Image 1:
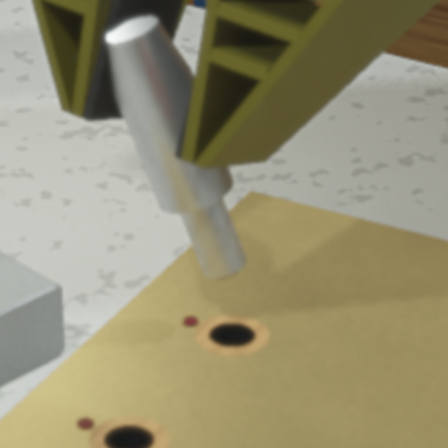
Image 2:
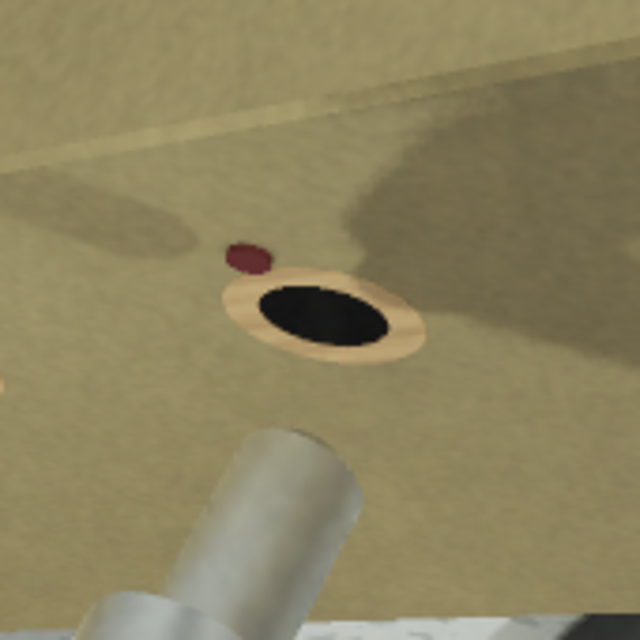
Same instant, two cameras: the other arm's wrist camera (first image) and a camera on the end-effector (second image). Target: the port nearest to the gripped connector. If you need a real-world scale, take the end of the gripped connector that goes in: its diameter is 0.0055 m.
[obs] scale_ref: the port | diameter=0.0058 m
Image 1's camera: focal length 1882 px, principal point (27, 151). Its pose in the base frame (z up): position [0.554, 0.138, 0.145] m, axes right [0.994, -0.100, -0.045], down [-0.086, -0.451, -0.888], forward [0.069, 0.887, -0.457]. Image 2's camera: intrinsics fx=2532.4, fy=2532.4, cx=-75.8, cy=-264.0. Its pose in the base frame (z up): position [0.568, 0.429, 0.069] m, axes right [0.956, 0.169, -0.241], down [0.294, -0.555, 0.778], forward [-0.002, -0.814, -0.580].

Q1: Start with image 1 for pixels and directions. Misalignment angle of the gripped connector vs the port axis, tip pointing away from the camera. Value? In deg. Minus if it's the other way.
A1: -4

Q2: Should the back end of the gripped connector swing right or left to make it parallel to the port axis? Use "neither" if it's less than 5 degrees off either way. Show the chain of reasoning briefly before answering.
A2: Tip at (227, 271)
30 mm back along its center line: (141, 51)
If it were straight, that would be at (228, 44)
The difference has a component of 87.5 px left
At about 8.83 px/mm, that's 87.5 / 8.83 = 9.9 mm
Its back end leans asin(9.9 / 30) = 19° that way, so its tip points right
Answer: Right

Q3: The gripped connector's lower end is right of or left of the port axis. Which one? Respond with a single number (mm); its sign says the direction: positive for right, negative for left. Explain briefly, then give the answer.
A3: Tip at (227, 271), port at (232, 335)
Gap along the axis ≈ 7.6 mm
Pushed straight in, it lands at (227, 325)
Its miss has a component of 5.1 px left
Scale that way ≈ 8.29 px/mm
Offset = 5.1 / 8.29 = 0.6 mm
Answer: -0.6

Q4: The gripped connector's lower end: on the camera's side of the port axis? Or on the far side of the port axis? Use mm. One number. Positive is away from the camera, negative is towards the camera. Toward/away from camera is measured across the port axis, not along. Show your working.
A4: Image 1: tip at (227, 271), port at (232, 335)
Image 2: tip at (309, 460), port at (323, 315)
Let g be the gap along the axis, d the offset away from image 1's camera, and s the offset to the right in image 1
s ≈ -0.6 mm
In image 1 it looks 7.6 mm out along the axis: 0.84 g + 0.54 d = 7.6
In image 2 it looks 5.9 mm out along the axis: 0.91 g - 0.39 d + 0.18 s = 5.9
Solving: g = 7.6 mm, d = 2.3 mm
Answer: +2.3
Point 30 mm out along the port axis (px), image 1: (233, 113)
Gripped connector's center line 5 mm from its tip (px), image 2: (258, 554)
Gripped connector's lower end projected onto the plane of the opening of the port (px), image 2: (336, 295)

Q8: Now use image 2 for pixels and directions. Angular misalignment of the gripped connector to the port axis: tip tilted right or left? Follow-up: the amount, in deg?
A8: Right, 16 degrees

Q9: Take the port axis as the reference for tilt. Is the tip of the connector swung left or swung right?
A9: It's swung right.
